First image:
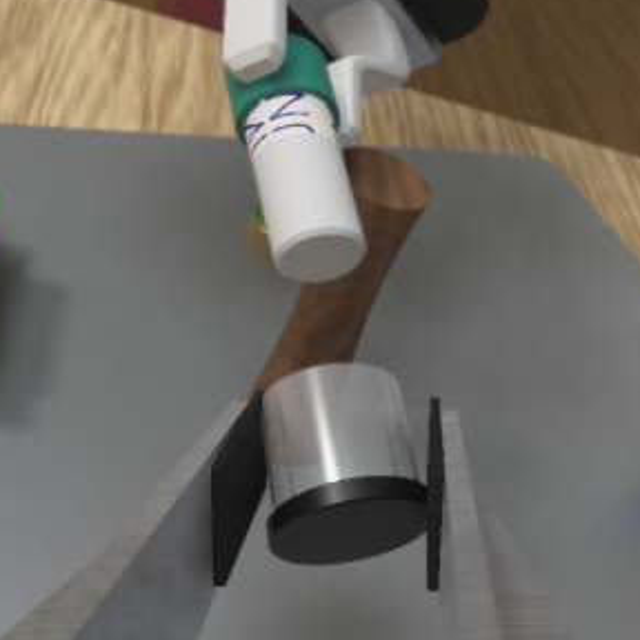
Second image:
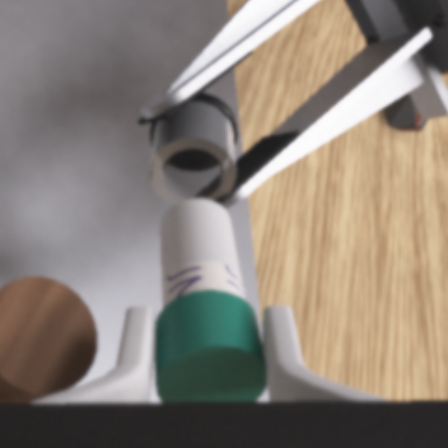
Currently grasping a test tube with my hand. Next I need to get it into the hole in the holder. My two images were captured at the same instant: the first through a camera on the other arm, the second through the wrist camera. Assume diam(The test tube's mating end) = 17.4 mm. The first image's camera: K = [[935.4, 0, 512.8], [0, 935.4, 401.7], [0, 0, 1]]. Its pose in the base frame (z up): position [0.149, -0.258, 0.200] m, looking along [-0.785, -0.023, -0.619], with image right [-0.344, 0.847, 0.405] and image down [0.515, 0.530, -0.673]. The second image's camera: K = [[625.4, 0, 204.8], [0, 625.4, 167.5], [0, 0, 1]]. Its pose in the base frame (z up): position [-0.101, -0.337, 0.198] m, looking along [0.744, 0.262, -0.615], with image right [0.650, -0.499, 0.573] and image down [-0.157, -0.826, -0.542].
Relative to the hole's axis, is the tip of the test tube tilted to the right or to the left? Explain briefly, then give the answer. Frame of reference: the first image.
Tip at (321, 259)
30 mm back along its center line: (291, 134)
If it were straight, that would be at (298, 140)
The difference has a component of 5.7 px to the left
At about 5.05 px/mm, that's 5.7 / 5.05 = 1.1 mm
Its tail end leans asin(1.1 / 30) = 2° that way, so its tip points to the right
So: right
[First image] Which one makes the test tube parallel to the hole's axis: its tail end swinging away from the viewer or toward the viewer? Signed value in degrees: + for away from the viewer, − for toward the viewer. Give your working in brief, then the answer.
Tip at (321, 259)
30 mm back along its center line: (291, 134)
If it were straight, that would be at (298, 140)
The difference has a component of 7.5 px toward the viewer
At about 3.62 px/mm, that's 7.5 / 3.62 = 2.1 mm
Its tail end leans asin(2.1 / 30) = 4° that way, so its tip points away from the viewer
So: +4
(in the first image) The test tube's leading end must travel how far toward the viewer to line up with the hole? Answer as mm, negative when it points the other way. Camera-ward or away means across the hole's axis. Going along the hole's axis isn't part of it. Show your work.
The first image: tip at (321, 259), hole at (329, 400)
The second image: tip at (195, 224), hole at (192, 174)
Let g be the gap along the axis, d the offset away from the first image's camera, and s the offset to the right in the first image
s ≈ 3.5 mm
In the first image it looks 26.4 mm out along the axis: 0.88 g - 0.48 d + 0.01 s = 26.4
In the second image it looks 0.9 mm across the axis (right is positive): -0.85 d - 0.52 s = 0.9
Solving: g = 28.2 mm, d = -3.2 mm
So: -3.2
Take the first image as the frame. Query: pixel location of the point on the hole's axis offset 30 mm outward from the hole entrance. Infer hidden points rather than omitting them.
(304, 265)
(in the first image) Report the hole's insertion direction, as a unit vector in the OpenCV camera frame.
[0.25, 0.86, -0.44]
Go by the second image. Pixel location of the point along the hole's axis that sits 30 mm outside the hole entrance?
(191, 243)
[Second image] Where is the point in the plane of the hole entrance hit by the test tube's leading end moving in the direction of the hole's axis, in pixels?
(196, 161)
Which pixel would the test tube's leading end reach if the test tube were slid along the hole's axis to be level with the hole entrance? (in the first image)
(347, 388)
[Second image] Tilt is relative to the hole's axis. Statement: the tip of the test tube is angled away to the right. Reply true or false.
false
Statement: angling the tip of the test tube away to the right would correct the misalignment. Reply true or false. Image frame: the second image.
true
